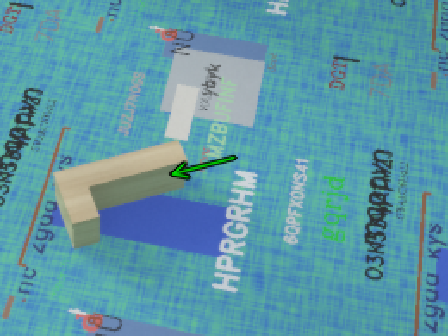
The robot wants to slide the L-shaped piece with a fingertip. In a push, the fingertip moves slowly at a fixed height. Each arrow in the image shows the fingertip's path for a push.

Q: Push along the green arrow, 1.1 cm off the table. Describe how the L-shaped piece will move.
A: It slides along with almost no turn.
